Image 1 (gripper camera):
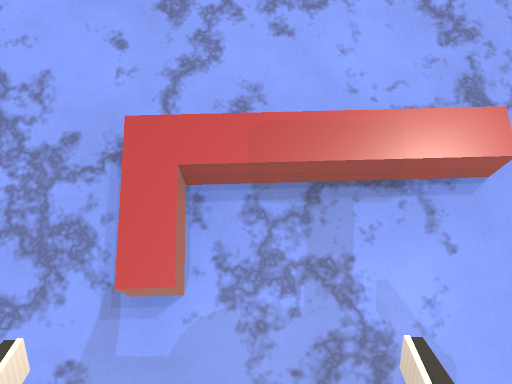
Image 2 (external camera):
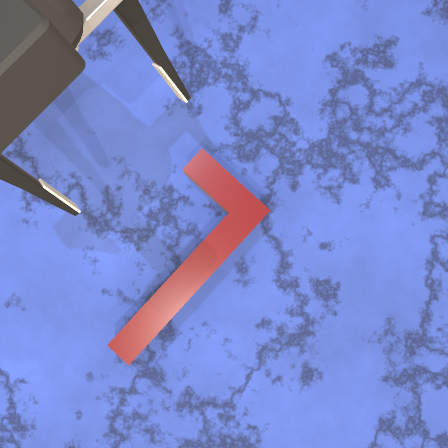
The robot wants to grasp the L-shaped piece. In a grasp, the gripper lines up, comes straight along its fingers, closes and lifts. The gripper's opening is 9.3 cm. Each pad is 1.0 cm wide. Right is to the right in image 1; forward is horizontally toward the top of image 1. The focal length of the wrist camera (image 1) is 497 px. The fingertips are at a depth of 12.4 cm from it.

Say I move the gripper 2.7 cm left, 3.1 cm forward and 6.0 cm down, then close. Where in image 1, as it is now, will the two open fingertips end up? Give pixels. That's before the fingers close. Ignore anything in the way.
(36, 268) and (279, 266)

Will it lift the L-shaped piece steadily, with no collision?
Yes
